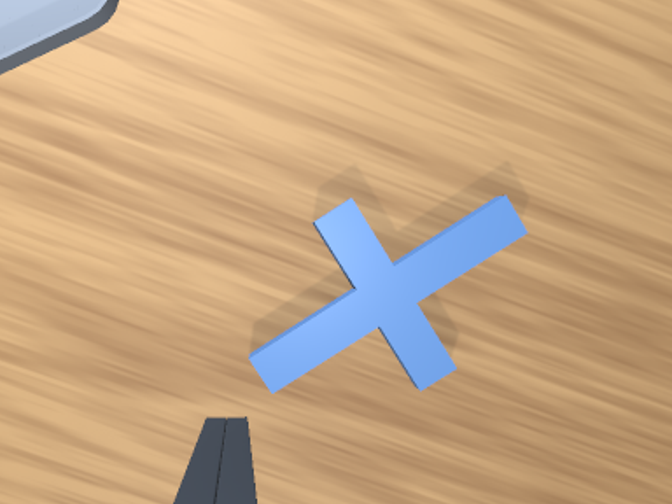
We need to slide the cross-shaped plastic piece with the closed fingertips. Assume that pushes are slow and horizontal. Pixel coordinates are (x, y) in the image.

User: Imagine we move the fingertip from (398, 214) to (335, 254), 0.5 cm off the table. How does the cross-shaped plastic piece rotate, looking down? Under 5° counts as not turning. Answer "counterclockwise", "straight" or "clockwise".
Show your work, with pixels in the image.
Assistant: In the image, it goes mostly left.
The center of mass is at (384, 295).
The push's line passes above the center of mass.
Pushing left, above the center of mass, turns it counterclockwise.
Answer: counterclockwise
